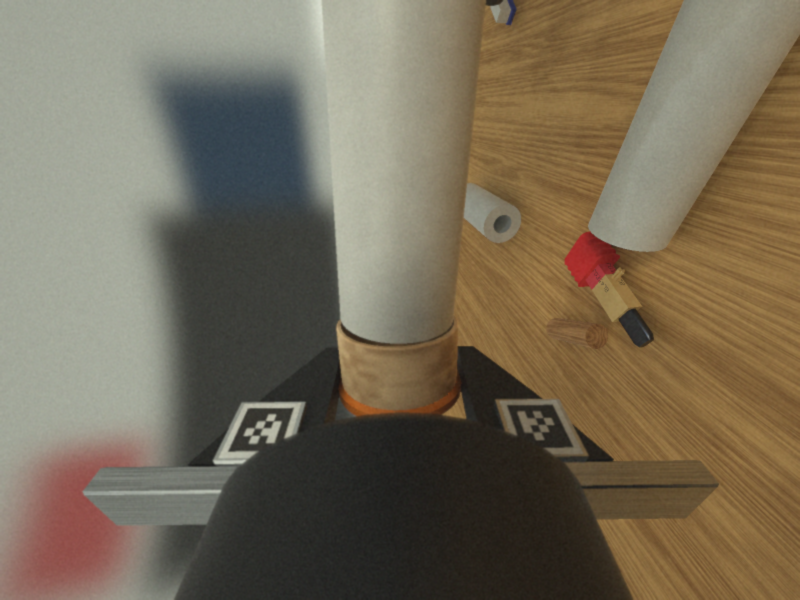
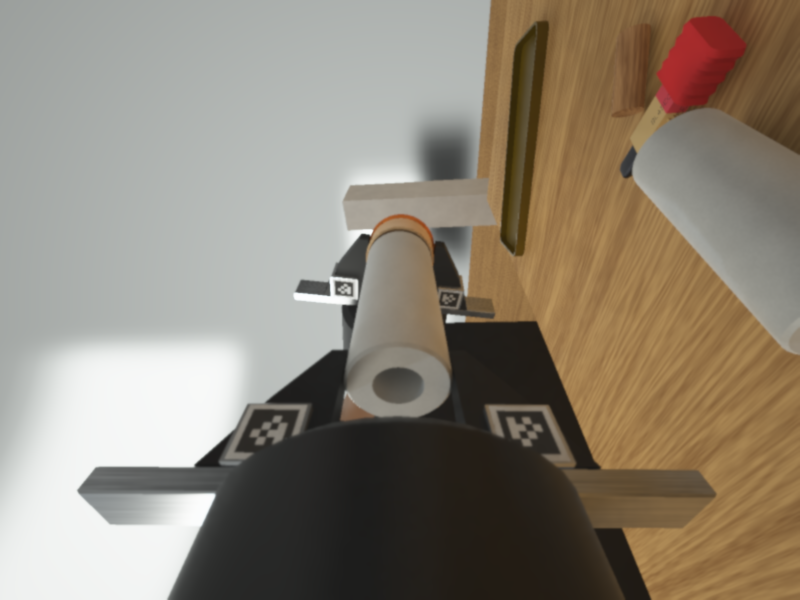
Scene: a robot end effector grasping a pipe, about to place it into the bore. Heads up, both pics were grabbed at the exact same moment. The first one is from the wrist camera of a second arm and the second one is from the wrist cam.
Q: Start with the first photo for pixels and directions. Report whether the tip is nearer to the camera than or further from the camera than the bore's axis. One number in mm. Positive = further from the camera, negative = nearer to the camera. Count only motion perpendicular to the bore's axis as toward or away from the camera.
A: 0.0
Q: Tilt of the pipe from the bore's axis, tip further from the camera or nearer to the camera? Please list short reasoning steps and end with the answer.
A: Tip at [397, 313]
50 mm back along its center line: [400, 133]
If it were straight, that would be at [390, 135]
The difference has a component of 2.8 px nearer to the camera
At about 0.6 px/mm, that's 2.8 / 0.6 = 4.7 mm
Its rear end leans asin(4.7 / 50) = 5° that way, so its tip points further from the camera
So: Further
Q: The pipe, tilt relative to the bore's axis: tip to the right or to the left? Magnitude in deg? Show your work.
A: Tip at [397, 313]
50 mm back along its center line: [400, 133]
If it were straight, that would be at [390, 135]
The difference has a component of 10.4 px to the right
At about 3.93 px/mm, that's 10.4 / 3.93 = 2.6 mm
Its rear end leans asin(2.6 / 50) = 3° that way, so its tip points to the left
So: Left, 3 deg
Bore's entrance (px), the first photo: [397, 320]
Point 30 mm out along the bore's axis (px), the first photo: [393, 222]
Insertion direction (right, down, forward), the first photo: [0.03, 0.94, 0.33]
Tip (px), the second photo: [399, 261]
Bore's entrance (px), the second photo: [399, 260]
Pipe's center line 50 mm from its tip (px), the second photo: [398, 313]
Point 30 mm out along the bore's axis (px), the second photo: [396, 282]
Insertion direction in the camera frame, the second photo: [0.05, -0.46, 0.89]
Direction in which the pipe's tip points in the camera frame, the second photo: [0.00, -0.54, 0.84]
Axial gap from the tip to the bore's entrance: 2.3 mm
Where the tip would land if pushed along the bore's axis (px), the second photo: [399, 260]
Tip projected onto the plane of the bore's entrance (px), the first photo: [397, 320]
